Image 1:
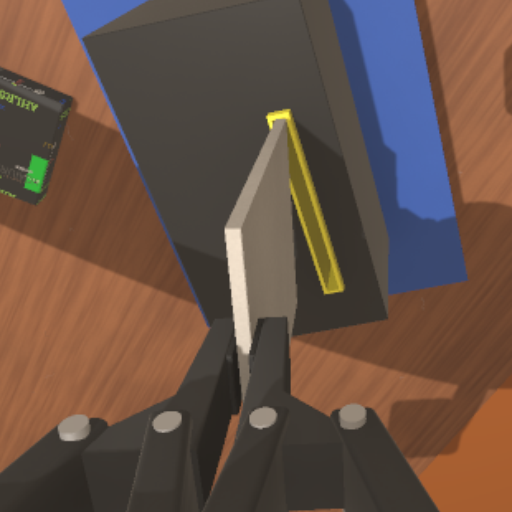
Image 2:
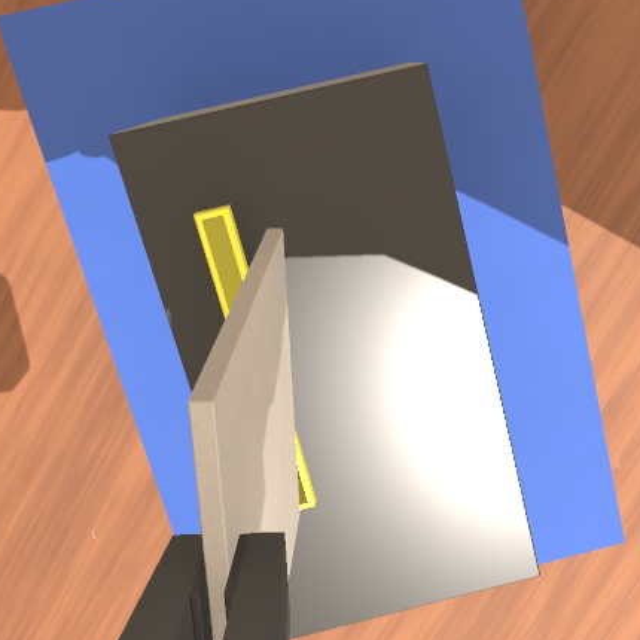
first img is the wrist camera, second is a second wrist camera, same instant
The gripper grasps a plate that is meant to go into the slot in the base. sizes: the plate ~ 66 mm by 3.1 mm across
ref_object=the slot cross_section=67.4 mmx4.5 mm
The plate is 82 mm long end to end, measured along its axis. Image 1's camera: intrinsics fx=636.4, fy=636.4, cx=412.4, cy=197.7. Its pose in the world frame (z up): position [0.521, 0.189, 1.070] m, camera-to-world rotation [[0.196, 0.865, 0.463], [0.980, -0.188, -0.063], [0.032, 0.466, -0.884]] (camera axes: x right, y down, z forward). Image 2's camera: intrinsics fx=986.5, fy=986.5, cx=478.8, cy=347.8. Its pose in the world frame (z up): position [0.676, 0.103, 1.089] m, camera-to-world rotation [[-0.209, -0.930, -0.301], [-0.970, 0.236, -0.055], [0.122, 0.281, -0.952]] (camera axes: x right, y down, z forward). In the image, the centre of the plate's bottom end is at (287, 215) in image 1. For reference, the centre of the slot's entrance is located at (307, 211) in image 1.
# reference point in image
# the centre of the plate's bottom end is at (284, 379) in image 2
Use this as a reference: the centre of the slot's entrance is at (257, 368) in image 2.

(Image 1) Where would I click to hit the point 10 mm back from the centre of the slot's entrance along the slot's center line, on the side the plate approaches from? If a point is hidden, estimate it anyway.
(304, 225)
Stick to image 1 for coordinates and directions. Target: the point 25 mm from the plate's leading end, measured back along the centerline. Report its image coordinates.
(278, 249)
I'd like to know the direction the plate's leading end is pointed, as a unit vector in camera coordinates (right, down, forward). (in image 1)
[-0.08, -0.38, 0.92]
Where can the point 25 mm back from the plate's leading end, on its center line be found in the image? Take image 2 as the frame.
(270, 432)
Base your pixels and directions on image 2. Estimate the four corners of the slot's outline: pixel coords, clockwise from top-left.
(201, 219), (222, 214), (308, 502), (288, 507)
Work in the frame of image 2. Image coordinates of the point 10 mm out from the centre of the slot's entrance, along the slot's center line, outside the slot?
(252, 382)
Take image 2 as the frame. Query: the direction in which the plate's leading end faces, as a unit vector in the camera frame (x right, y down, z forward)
[-0.08, -0.38, 0.92]
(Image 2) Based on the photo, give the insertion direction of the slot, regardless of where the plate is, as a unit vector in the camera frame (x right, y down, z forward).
[-0.12, -0.28, 0.95]
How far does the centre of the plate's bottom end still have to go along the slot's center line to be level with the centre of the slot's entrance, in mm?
5.1 mm
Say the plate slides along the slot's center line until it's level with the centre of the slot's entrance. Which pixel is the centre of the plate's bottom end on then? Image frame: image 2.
(286, 371)
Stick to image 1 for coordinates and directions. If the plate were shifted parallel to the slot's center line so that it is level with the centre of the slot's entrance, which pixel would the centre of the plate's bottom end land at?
(289, 208)
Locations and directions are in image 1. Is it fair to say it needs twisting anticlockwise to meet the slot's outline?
Yes
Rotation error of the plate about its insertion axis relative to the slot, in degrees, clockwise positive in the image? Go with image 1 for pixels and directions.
+12.5
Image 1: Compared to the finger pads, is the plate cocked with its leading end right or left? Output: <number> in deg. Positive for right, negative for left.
0.0
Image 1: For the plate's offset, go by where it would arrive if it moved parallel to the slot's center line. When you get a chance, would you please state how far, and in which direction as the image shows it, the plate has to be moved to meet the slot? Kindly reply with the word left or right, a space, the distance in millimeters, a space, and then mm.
right 6.2 mm
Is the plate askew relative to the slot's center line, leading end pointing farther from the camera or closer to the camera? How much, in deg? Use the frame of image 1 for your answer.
6.2° farther
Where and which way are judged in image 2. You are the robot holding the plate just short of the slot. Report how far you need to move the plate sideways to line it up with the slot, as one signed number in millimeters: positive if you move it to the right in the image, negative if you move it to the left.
-6.2 mm
